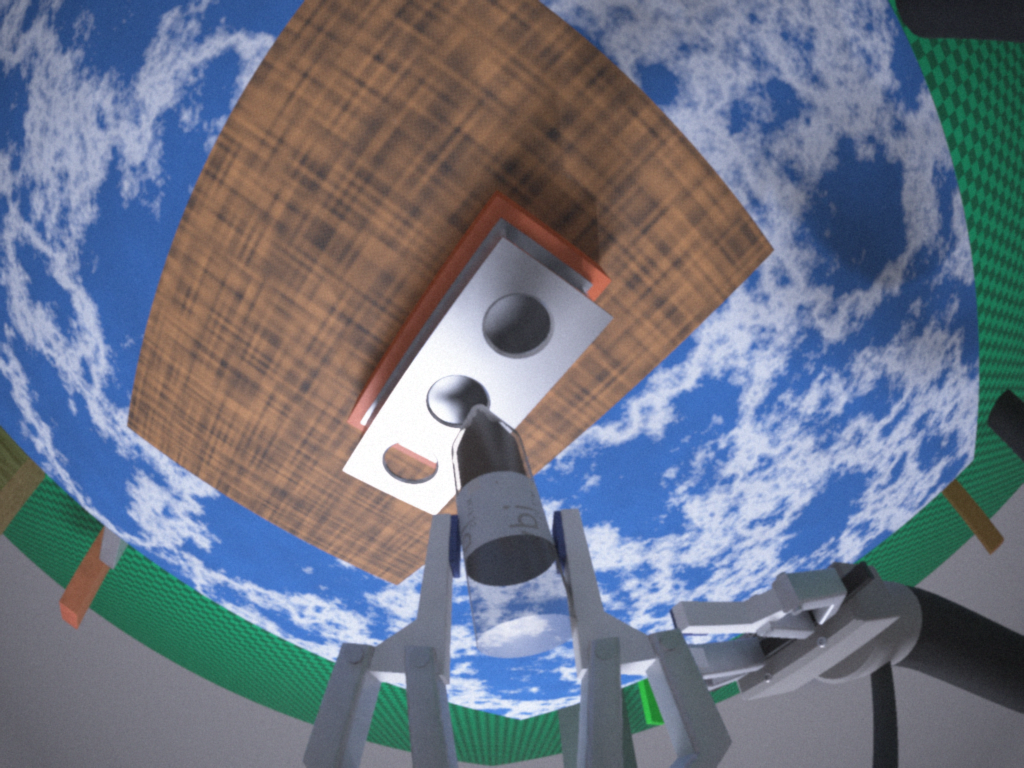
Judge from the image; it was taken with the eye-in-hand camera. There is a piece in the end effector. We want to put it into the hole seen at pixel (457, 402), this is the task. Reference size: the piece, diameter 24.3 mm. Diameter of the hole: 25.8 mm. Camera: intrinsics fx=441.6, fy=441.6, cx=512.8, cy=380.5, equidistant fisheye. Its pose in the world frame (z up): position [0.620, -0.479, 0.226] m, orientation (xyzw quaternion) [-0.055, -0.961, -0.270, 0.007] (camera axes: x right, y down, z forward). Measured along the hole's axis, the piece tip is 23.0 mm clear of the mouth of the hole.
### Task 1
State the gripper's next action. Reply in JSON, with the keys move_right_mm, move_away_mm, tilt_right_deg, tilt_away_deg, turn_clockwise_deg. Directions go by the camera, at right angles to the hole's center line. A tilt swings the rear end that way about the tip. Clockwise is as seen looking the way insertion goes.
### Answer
{"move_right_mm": -8.6, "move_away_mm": 12.8, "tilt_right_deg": -8, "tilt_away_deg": -1, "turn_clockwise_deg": 0}

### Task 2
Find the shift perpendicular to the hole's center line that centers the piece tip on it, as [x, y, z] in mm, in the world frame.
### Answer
[11.2, 10.6, 0.0]

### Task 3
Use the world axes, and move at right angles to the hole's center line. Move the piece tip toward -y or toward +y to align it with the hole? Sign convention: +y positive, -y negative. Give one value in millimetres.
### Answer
10.6

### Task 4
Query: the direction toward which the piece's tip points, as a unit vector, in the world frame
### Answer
[0.14, -0.05, -0.99]
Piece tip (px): (478, 411)
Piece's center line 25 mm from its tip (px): (488, 456)
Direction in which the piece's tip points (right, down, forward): [-0.18, -0.54, 0.82]
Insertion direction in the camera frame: [-0.04, -0.52, 0.85]
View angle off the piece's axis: 37 degrees
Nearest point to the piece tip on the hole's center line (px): (454, 436)
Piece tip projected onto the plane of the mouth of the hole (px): (480, 379)
